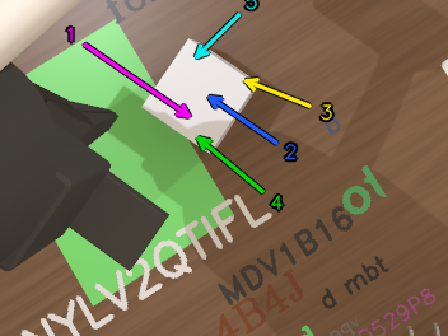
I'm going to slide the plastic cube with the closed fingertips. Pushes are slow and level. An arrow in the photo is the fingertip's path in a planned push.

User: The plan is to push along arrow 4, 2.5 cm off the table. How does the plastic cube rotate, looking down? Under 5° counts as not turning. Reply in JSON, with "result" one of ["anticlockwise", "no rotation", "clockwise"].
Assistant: {"result": "clockwise"}

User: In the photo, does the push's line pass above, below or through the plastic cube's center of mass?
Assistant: Below it

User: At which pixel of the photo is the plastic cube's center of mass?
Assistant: (204, 94)

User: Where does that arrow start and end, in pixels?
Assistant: From (262, 191) to (198, 138)
